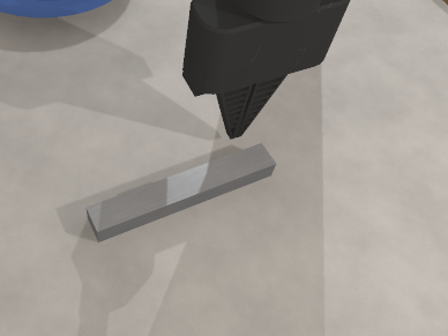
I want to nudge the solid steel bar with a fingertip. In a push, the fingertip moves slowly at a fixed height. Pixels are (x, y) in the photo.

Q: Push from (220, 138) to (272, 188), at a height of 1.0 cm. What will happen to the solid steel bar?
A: It slides, and turns clockwise by about 25° (seen from above).
